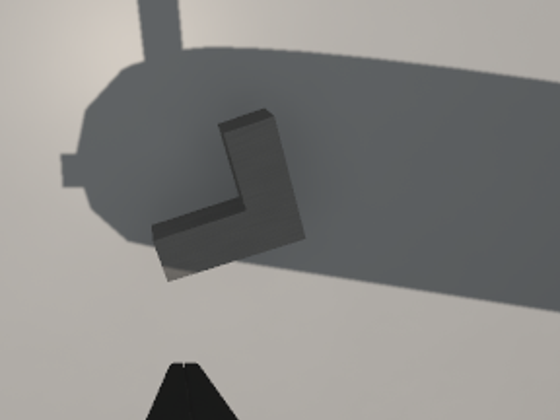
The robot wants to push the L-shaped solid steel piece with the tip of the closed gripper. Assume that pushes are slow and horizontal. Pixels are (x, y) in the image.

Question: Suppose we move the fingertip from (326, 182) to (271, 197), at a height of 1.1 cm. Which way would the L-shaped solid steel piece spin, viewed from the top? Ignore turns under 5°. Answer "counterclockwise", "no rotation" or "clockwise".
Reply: no rotation
